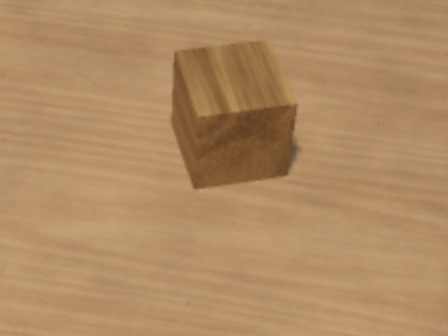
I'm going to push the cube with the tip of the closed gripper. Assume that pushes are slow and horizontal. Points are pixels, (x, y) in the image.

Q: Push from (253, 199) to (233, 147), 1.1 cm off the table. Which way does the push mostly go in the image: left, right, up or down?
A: up

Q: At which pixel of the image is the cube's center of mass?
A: (231, 114)

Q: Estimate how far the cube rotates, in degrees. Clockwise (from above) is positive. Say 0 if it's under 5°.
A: 0
